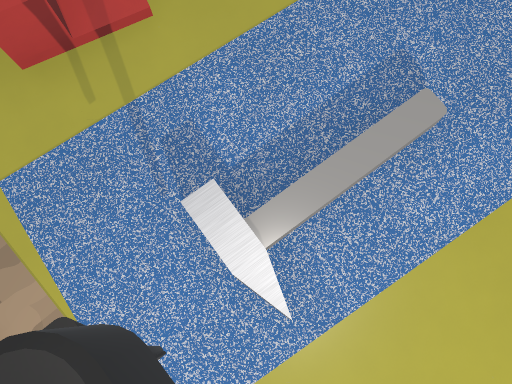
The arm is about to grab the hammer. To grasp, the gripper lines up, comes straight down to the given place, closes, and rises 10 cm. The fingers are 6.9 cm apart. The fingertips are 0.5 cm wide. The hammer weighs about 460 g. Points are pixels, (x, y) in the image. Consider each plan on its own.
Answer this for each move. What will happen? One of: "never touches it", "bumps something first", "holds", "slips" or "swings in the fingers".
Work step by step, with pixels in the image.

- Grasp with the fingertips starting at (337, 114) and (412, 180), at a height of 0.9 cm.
Way in: clear.
The fingers overlap it by 1.0 cm from their tips.
Width at the pads: 2.3 cm
Once gripped, the pads press on it about 10° from head-on.
Weight: about 460 g
Center of mass: (245, 235), 10.9 cm horizontally from the middle of where it's gripped
That's more twist than the pads can resist.
Answer: swings in the fingers

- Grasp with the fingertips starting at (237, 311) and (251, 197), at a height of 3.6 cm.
Way in: clear.
Between the pads: nothing. They close 1.0 cm short of it.
Answer: never touches it
